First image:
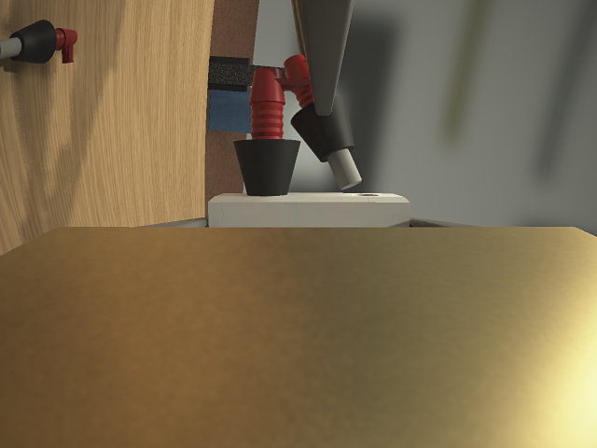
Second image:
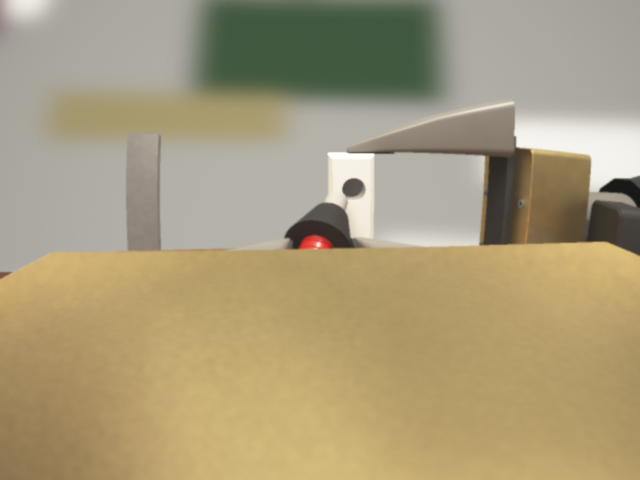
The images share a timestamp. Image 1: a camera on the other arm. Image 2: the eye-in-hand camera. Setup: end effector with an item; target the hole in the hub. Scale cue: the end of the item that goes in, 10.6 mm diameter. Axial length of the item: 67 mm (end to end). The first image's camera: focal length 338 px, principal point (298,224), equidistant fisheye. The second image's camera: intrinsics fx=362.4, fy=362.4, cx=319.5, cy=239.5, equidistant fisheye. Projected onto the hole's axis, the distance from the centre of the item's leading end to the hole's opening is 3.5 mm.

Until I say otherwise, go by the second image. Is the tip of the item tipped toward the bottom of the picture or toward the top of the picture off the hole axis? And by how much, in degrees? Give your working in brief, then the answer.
Tip at (337,200)
30 mm back along its center line: (321,238)
If it were straight, that would be at (338,212)
The difference has a component of 28.1 px toward the bottom of the picture
At about 2.47 px/mm, that's 28.1 / 2.47 = 11.4 mm
Its tail end leans asin(11.4 / 30) = 22° that way, so its tip points toward the top of the picture
Answer: Up, 22 degrees
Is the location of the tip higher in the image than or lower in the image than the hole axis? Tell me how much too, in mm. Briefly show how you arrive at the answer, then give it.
Tip at (337,200), hole at (353,189)
Gap along the axis ≈ 3.5 mm
Pushed straight in, it lands at (336,199)
Its miss has a component of 9.9 px toward the bottom of the picture
Scale that way ≈ 2.07 px/mm
Offset = 9.9 / 2.07 = 4.8 mm
Answer: Lower, 4.8 mm
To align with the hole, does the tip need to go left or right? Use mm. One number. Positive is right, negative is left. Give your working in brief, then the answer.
Tip at (337,200), hole at (353,189)
Gap along the axis ≈ 3.5 mm
Pushed straight in, it lands at (336,199)
Its miss has a component of 16.8 px left
Scale that way ≈ 2.09 px/mm
Offset = 16.8 / 2.09 = 8.0 mm
Answer: 8.0
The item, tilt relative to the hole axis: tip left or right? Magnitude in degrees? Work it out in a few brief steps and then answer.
Tip at (337,200)
30 mm back along its center line: (321,238)
If it were straight, that would be at (338,212)
The difference has a component of 16.8 px left
At about 2.53 px/mm, that's 16.8 / 2.53 = 6.6 mm
Its tail end leans asin(6.6 / 30) = 13° that way, so its tip points right
Answer: Right, 13 degrees
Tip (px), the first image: (351,185)
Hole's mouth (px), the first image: (364,194)
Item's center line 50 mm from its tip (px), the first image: (307,89)
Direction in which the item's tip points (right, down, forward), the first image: [0.38, 0.92, -0.07]
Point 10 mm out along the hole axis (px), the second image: (355,192)
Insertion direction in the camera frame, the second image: [0.02, -0.26, 0.96]
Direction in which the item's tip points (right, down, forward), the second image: [0.24, -0.60, 0.76]
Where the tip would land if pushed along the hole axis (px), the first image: (351,193)
